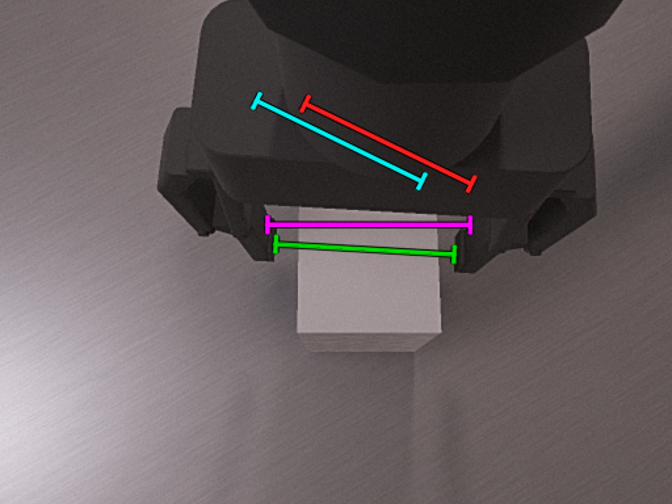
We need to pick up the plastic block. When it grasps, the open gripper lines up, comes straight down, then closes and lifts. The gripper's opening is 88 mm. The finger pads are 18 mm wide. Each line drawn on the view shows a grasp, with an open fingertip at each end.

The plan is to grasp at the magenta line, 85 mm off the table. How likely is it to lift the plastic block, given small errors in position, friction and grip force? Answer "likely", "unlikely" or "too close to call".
likely
